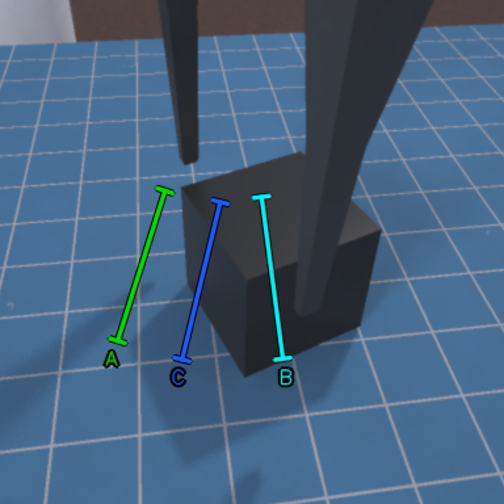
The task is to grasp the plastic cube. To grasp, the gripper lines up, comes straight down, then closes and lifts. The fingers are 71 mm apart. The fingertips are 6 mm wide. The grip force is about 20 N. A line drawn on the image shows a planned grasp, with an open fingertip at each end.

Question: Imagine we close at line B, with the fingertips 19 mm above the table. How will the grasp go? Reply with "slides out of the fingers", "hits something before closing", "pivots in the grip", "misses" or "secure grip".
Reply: secure grip
